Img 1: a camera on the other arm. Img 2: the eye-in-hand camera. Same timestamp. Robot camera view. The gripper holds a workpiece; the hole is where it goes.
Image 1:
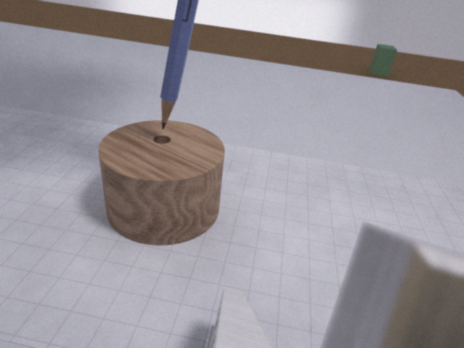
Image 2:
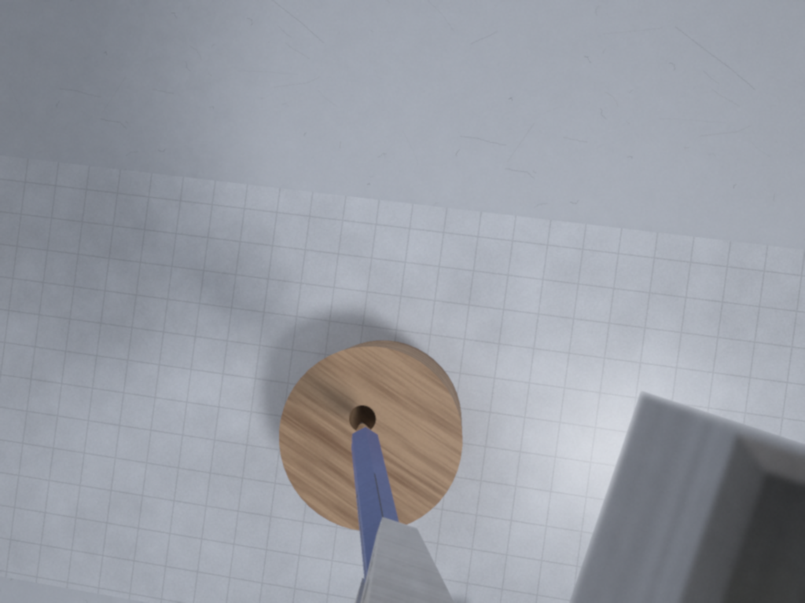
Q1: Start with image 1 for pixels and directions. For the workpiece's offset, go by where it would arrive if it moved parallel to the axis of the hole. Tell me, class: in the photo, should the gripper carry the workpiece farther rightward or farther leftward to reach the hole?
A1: It should carry it farther leftward.
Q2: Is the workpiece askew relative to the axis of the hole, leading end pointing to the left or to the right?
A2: left
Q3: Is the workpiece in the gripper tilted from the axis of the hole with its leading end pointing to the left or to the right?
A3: left
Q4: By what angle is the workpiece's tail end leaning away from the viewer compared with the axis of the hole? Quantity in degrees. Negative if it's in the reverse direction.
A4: -8.3
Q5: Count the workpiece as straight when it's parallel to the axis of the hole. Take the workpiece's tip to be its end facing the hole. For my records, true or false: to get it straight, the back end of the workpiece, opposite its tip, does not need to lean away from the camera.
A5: False
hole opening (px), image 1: (161, 139)
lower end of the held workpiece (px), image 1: (162, 128)
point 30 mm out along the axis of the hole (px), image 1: (161, 93)
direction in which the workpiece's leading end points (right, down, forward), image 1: [-0.29, 0.74, 0.61]
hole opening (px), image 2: (362, 418)
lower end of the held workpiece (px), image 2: (361, 423)
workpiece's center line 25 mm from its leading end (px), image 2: (365, 443)
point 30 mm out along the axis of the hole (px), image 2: (350, 433)
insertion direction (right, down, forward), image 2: [0.09, 0.01, 1.00]
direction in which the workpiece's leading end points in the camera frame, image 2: [-0.11, -0.10, 0.99]
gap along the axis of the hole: 7.8 mm
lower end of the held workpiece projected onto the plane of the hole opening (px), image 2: (364, 420)
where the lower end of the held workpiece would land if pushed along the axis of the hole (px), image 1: (163, 140)
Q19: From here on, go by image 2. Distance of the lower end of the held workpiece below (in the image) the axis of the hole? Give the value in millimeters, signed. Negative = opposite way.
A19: +0.5
